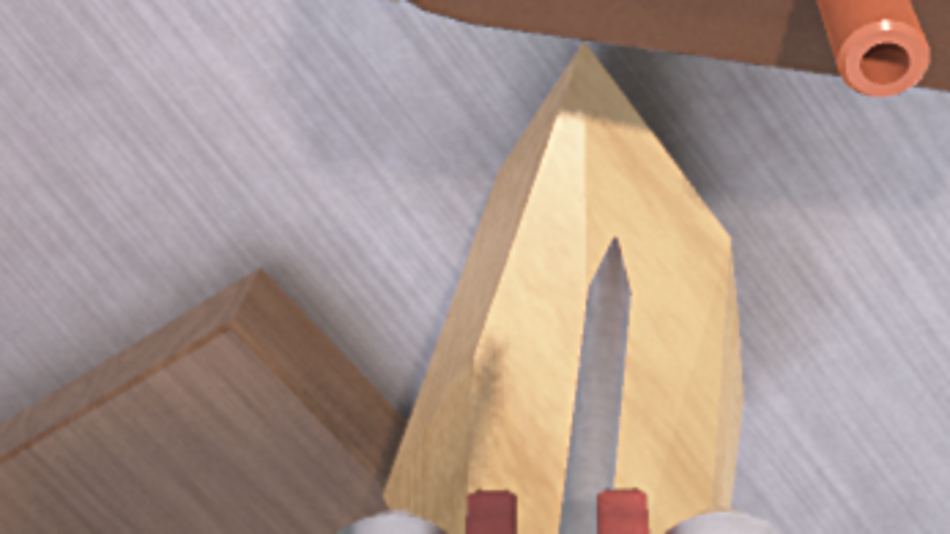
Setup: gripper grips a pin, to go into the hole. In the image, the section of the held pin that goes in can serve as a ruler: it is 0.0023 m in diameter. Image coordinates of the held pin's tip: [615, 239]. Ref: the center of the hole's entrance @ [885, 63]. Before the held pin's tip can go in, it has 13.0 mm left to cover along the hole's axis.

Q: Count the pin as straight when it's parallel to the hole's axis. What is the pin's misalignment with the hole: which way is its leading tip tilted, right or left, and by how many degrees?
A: Right, 8.8 degrees
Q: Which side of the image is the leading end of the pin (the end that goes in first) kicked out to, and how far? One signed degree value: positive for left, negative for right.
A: -8.8°
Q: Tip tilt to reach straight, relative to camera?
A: 6.2° away from the camera.
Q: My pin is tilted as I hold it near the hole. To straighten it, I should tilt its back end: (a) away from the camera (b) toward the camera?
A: b
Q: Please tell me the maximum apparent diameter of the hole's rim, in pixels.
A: 51 px
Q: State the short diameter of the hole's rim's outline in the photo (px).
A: 41 px
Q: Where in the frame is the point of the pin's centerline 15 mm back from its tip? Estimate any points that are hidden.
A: [587, 501]
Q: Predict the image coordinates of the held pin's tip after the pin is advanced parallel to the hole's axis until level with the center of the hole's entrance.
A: [606, 92]
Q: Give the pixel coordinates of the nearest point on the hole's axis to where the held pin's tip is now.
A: [936, 206]
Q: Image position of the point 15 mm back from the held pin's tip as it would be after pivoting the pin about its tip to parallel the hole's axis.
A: [630, 473]
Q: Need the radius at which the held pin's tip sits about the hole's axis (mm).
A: 17.1 mm
